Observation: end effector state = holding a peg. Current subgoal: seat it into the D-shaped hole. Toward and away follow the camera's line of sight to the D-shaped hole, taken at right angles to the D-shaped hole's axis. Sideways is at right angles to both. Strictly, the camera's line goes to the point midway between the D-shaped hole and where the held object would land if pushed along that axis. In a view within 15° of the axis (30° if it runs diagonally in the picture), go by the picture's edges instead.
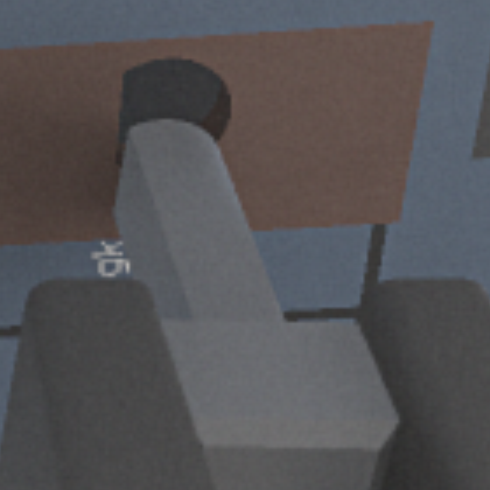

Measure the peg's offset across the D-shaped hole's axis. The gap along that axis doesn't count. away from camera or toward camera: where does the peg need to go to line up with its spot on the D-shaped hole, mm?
toward camera, 3.5 mm
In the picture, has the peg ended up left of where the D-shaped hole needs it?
Yes
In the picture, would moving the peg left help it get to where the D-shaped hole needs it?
No
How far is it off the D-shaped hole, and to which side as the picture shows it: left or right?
1.3 mm to the left
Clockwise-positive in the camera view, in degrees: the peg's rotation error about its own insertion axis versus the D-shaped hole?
5°
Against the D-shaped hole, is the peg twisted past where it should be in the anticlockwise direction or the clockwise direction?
clockwise
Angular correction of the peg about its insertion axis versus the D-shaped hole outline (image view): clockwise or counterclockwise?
counterclockwise
